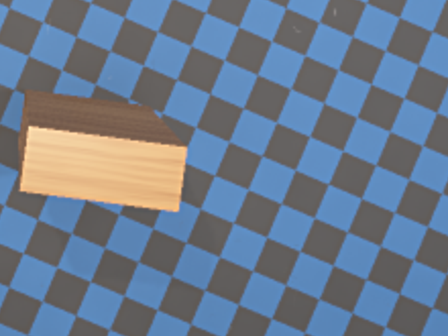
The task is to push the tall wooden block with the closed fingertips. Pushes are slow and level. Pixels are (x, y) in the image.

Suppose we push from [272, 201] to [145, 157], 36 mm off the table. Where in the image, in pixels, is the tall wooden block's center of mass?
[92, 143]

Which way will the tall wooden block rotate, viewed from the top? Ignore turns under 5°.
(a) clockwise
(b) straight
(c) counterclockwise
b
